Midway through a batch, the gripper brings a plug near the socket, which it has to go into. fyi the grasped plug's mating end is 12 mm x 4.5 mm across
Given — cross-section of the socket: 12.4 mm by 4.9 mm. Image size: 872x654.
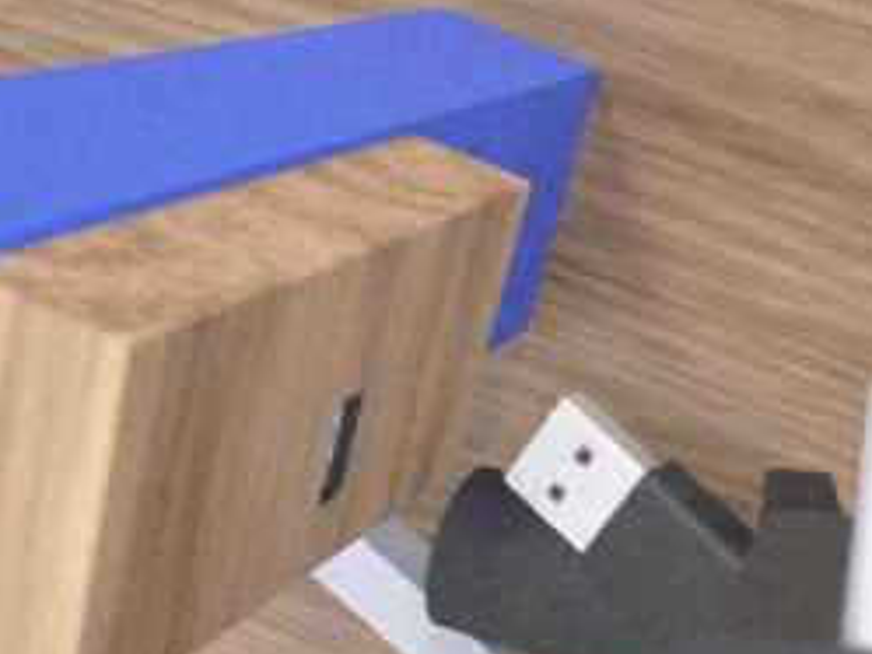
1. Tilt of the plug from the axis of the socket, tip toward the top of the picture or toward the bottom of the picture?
Up

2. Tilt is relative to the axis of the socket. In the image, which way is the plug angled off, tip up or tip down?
Tip up

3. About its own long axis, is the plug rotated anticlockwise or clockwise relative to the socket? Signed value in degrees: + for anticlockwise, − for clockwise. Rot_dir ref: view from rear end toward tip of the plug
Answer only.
-3.2

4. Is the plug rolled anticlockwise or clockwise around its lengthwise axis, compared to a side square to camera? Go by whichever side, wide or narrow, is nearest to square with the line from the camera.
Anticlockwise

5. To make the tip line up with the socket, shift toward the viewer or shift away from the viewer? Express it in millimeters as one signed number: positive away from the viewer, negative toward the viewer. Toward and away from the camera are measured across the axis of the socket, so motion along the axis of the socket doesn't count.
-7.7

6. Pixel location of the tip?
(540, 434)

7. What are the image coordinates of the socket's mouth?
(341, 448)

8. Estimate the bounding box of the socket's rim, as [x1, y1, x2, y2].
[317, 388, 365, 507]

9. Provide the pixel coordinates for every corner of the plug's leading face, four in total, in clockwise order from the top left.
(562, 396), (581, 389), (520, 470), (501, 479)

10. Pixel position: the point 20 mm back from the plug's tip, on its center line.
(678, 561)

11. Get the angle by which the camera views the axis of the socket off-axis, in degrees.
68.6 deg

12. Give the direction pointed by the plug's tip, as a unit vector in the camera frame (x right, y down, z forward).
[-0.73, -0.67, 0.13]

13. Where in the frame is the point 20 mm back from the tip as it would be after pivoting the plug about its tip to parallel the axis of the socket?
(711, 508)

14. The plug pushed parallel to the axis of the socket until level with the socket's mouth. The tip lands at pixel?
(403, 374)
